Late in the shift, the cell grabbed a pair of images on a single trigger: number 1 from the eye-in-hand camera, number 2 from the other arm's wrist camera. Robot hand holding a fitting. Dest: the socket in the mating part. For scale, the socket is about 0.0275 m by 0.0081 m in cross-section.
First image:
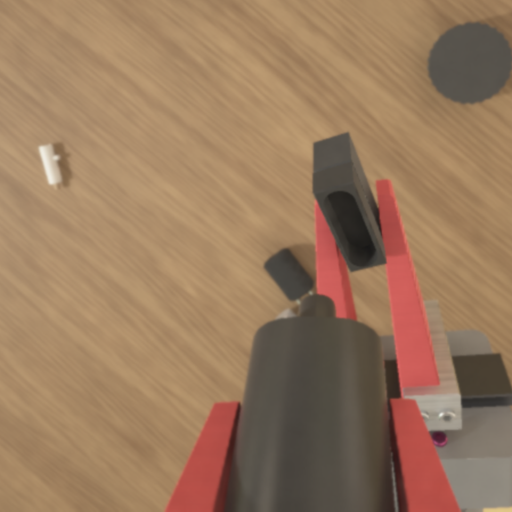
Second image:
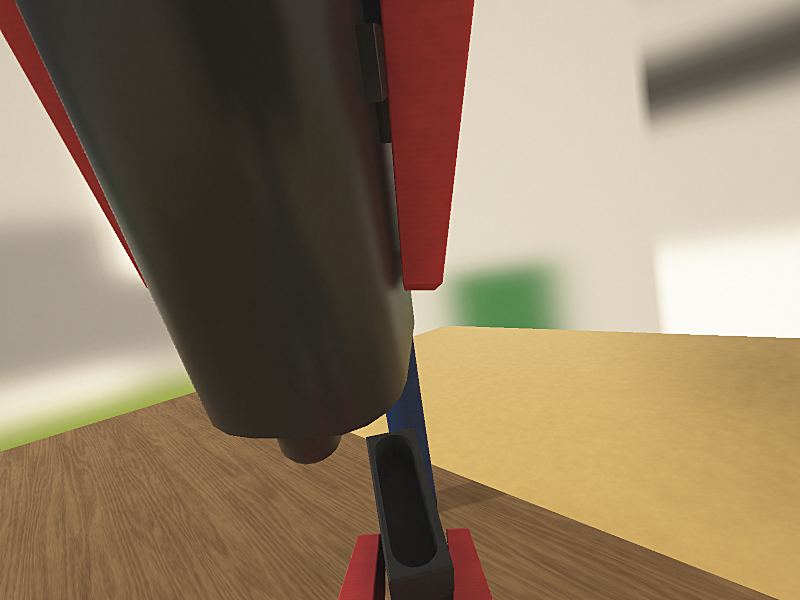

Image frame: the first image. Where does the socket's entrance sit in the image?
[351, 231]
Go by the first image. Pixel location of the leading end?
[320, 333]
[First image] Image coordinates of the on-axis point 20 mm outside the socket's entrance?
[356, 292]
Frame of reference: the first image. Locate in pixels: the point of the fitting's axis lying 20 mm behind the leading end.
[316, 427]
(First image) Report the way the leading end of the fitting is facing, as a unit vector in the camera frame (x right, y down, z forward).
[0.06, -0.58, 0.81]
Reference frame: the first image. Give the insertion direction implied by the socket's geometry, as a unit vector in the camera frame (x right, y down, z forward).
[0.02, -0.57, 0.82]
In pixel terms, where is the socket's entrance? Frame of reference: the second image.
[402, 491]
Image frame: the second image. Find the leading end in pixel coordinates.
[330, 391]
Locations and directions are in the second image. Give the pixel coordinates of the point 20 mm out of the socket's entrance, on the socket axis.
[394, 412]
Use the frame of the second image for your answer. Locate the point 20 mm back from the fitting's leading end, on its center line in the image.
[300, 272]
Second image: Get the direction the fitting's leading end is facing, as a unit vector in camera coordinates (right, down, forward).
[0.11, 0.86, 0.50]
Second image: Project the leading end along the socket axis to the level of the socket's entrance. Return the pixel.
[354, 506]
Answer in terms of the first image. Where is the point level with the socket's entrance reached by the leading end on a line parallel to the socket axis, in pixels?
[319, 242]
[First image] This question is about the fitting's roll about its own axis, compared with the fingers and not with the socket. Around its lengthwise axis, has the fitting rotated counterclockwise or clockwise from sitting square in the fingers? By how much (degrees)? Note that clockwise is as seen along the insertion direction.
0°
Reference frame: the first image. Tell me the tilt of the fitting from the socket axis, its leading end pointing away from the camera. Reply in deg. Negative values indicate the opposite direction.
0
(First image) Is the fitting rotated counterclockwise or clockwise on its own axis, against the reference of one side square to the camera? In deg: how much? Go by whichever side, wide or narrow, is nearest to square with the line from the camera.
5° counterclockwise
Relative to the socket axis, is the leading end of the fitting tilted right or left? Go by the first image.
Right
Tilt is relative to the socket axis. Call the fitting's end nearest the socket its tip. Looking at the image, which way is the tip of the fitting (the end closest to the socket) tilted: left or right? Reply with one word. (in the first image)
right
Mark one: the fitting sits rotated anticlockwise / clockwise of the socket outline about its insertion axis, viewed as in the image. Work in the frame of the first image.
clockwise
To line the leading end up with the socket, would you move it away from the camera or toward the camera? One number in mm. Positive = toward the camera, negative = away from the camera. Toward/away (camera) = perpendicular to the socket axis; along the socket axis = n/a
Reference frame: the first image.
+4
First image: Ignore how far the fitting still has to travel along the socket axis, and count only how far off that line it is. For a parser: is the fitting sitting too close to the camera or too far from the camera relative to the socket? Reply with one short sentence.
It is too far from the camera.
